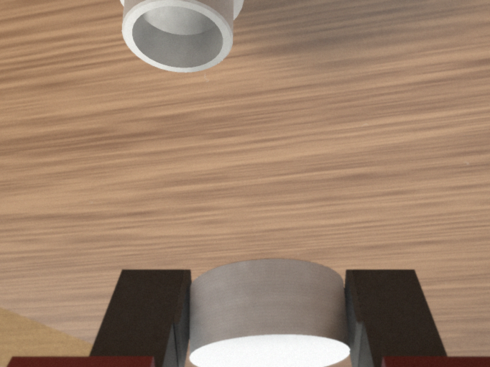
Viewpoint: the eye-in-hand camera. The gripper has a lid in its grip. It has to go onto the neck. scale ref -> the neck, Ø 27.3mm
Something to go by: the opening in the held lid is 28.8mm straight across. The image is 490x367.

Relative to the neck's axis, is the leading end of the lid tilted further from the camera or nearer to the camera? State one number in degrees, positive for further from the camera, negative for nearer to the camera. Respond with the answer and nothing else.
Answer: 4
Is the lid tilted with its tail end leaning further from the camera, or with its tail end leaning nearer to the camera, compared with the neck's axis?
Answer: Nearer
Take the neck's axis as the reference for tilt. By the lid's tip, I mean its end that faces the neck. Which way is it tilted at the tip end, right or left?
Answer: left
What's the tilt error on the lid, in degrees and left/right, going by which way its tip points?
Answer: 2° left
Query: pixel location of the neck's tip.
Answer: [178, 39]
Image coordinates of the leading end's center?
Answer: [266, 287]
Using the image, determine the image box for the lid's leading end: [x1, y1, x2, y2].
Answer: [190, 257, 343, 311]
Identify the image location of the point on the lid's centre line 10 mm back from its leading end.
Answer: [268, 332]
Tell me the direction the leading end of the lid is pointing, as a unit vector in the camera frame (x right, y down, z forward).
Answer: [-0.04, -0.93, 0.37]
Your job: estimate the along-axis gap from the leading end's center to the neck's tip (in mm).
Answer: 64.4 mm
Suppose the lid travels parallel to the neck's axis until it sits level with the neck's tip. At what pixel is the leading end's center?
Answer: [267, 40]
